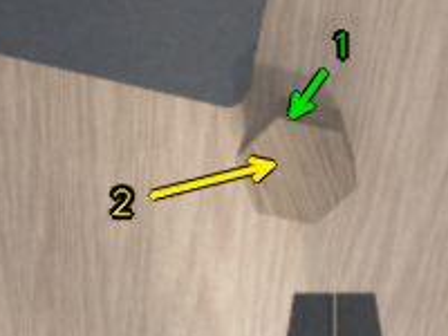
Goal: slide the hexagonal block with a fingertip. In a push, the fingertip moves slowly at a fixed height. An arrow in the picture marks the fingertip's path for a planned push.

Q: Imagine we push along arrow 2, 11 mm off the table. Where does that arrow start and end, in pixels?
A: From (153, 194) to (271, 164)

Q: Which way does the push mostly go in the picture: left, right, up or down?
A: right

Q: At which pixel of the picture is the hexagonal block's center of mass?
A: (298, 160)

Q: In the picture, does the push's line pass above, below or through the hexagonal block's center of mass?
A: Through it

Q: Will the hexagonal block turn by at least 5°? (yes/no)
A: no
